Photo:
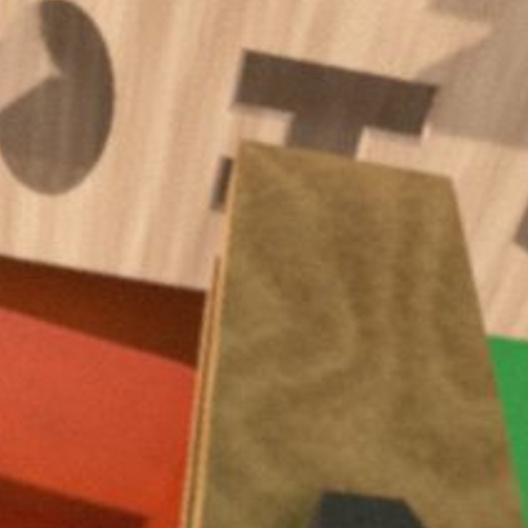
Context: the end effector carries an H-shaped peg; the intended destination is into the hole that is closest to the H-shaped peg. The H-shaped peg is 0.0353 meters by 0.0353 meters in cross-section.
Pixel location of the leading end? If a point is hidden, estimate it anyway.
(323, 239)
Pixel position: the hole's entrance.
(322, 150)
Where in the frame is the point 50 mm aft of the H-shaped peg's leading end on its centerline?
(329, 462)
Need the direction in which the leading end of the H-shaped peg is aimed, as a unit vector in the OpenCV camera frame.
[-0.01, -0.56, 0.83]
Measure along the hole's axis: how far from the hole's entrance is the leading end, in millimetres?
26 mm
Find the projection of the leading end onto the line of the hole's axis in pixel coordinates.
(323, 234)
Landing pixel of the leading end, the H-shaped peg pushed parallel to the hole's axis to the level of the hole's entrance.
(322, 155)
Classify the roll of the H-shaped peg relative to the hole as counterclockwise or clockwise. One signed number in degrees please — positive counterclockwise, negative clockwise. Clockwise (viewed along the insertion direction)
0
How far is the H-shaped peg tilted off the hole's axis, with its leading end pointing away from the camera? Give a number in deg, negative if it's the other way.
3
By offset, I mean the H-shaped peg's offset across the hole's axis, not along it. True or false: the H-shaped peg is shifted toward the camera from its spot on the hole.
False
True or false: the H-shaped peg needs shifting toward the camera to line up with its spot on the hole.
True
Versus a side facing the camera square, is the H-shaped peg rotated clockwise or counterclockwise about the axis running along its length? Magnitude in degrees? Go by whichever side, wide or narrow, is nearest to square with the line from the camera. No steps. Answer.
clockwise, 14°
